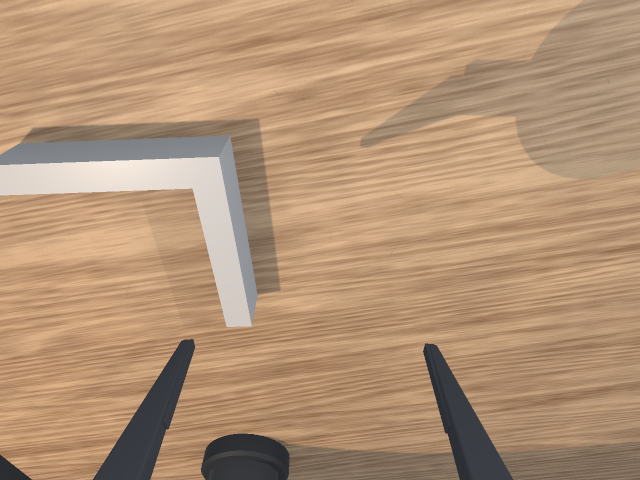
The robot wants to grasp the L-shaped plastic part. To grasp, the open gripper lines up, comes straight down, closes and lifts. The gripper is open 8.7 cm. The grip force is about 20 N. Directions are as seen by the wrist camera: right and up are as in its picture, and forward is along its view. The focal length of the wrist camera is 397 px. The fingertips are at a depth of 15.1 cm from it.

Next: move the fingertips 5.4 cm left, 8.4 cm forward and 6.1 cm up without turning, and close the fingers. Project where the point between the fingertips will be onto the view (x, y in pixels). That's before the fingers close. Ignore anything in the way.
(222, 204)

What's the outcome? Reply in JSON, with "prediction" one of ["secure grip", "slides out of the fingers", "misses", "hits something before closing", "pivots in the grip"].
{"prediction": "secure grip"}

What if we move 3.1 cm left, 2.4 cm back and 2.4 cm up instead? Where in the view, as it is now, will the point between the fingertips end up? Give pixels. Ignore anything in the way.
(210, 290)

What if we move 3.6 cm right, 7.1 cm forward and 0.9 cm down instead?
(377, 327)

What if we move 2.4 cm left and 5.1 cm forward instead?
(265, 318)

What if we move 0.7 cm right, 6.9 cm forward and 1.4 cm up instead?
(326, 287)

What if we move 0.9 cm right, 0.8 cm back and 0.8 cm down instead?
(335, 373)

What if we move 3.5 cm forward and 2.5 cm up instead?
(311, 271)

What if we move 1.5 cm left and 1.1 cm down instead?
(269, 373)

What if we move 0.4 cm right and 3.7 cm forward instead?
(320, 324)
